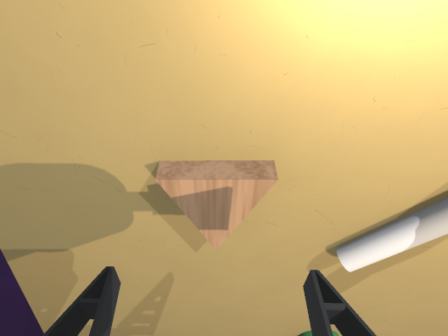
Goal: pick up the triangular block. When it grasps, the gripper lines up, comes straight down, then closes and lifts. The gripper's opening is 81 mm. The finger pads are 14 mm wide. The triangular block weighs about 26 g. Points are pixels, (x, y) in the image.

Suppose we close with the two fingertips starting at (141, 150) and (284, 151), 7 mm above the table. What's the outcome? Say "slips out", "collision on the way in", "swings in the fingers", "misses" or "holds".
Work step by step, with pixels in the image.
Way in: clear.
Between the pads: nothing. They close 5 mm to the side of it.
Answer: misses
